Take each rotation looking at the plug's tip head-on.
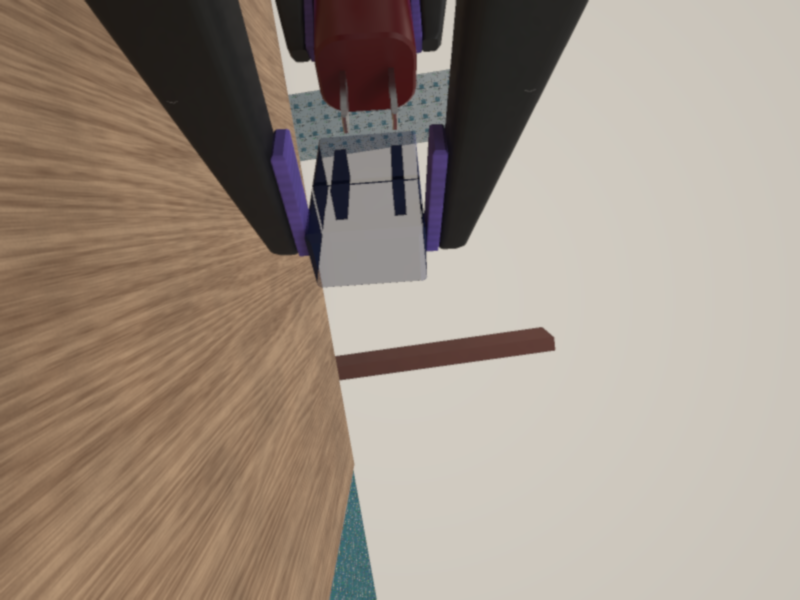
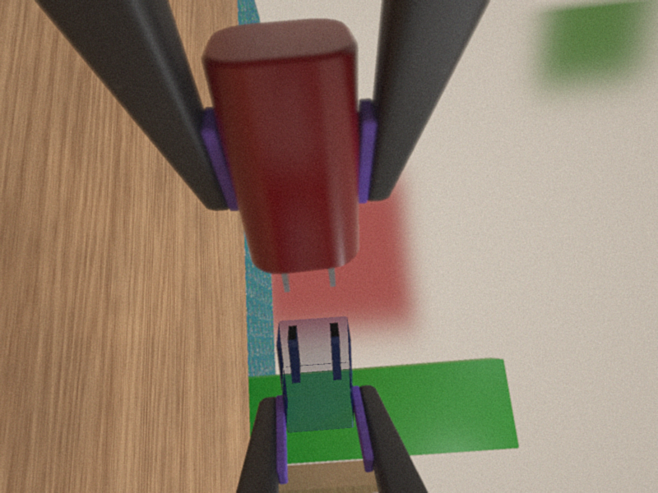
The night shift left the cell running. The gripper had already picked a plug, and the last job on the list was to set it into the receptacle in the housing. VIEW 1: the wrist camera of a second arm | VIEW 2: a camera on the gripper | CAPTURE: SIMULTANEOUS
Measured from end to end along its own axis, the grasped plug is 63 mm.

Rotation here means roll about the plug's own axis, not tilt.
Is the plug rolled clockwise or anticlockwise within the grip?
clockwise
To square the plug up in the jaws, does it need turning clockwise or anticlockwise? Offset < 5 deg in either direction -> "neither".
neither
